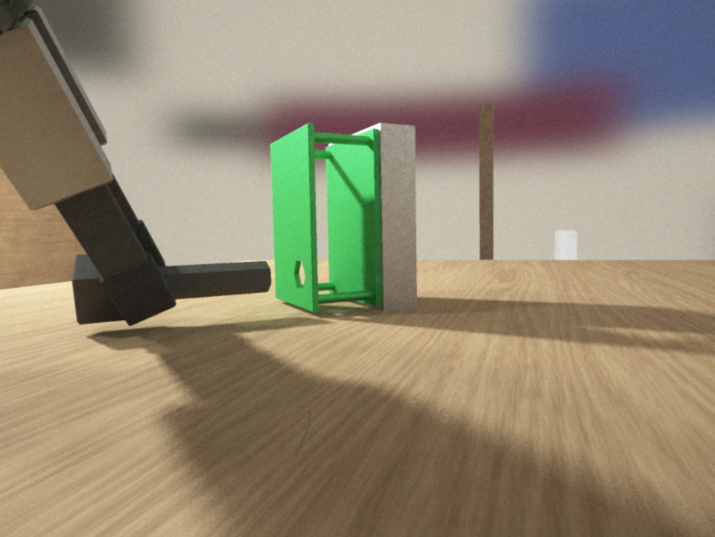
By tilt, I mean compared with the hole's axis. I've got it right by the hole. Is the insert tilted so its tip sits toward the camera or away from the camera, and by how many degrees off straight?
Tip toward the camera, 2°

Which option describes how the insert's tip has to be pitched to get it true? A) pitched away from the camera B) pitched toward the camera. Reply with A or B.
A

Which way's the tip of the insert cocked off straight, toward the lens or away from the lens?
Toward
